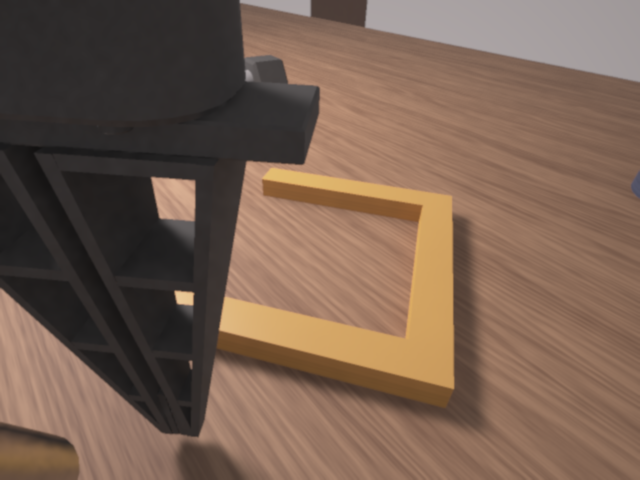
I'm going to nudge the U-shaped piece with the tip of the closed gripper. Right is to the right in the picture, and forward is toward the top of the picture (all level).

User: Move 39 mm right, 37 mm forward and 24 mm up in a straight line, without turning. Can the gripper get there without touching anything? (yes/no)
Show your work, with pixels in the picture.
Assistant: Path of the gripper's tip: (183, 426) to (295, 306)
Height above the table: 7 mm to 31 mm
Nothing is in the way.
Answer: yes
